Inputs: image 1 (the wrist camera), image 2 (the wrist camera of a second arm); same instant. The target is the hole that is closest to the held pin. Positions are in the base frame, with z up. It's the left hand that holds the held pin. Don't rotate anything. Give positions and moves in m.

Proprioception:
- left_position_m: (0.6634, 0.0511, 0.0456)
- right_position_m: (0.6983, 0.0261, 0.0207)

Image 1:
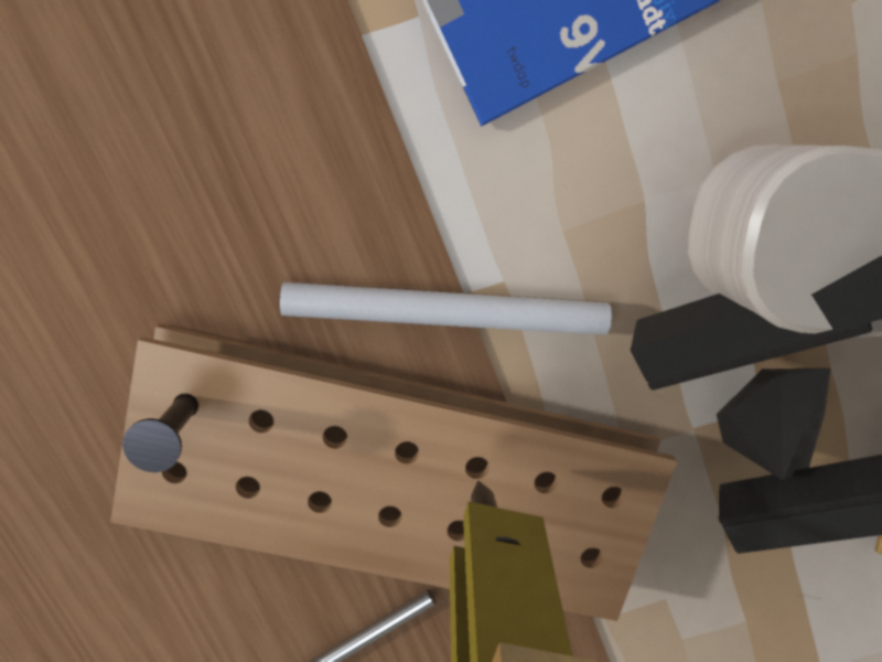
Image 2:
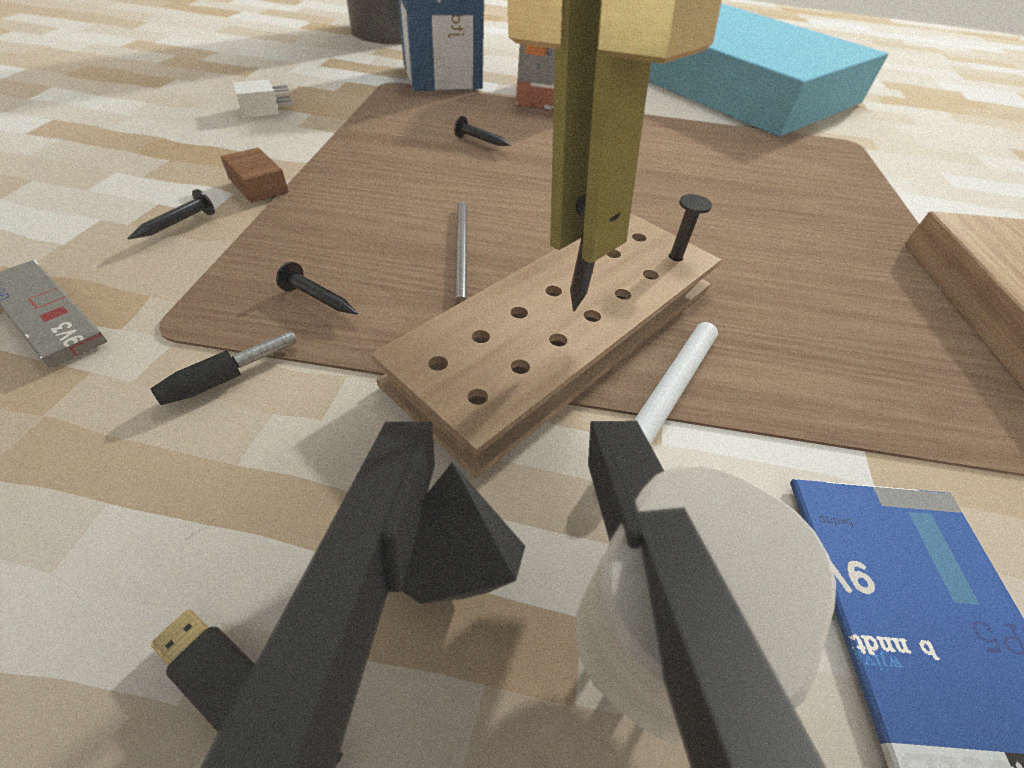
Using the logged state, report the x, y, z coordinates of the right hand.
(0.6983, 0.0261, 0.0207)
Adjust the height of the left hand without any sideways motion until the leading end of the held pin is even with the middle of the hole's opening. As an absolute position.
(0.6634, 0.0511, 0.0341)
